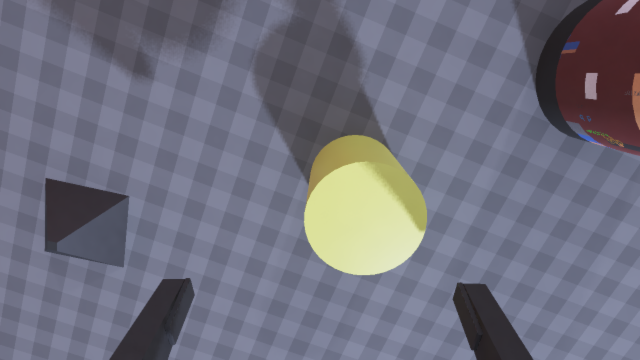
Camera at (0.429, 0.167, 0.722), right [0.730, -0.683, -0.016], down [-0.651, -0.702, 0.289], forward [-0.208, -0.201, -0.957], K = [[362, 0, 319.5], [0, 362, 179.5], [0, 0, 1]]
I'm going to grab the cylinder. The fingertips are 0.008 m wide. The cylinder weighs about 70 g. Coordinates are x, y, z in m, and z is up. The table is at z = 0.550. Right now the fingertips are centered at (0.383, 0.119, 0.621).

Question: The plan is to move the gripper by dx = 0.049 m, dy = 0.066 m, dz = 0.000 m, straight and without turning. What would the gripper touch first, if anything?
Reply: Nothing
